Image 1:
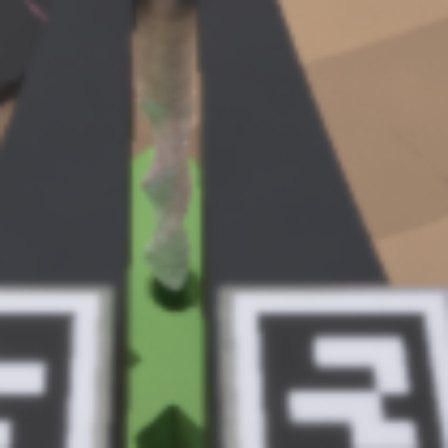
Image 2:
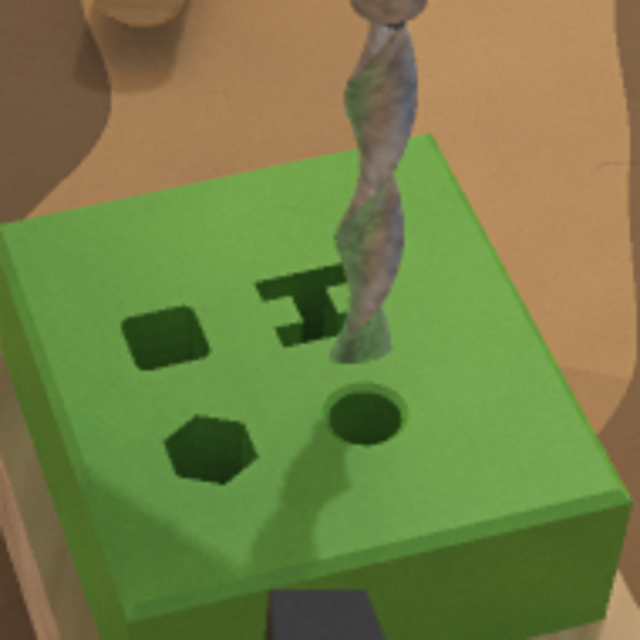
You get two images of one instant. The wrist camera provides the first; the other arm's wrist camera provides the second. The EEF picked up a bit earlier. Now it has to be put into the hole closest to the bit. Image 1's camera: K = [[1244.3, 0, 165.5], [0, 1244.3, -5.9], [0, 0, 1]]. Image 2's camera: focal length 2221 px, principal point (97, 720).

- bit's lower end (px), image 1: (165, 272)
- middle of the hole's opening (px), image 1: (176, 286)
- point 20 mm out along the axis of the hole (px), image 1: (177, 211)
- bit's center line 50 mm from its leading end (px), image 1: (165, 45)
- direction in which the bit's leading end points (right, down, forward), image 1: [0.00, 0.69, 0.72]
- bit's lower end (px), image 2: (360, 352)
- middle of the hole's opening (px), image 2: (365, 413)
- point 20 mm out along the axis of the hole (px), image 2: (377, 273)
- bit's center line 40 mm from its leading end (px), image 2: (385, 31)
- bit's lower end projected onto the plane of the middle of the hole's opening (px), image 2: (356, 398)
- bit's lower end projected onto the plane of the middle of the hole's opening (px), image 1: (165, 296)
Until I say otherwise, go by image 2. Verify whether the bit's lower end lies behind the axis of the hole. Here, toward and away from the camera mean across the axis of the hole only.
yes
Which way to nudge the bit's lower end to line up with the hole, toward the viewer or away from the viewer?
toward
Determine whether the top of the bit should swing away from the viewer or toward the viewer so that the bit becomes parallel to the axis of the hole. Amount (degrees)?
0.0 degrees
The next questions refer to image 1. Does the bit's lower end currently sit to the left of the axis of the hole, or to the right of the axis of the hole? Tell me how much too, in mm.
left, 1.6 mm
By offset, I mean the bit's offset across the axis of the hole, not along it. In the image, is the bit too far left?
Yes
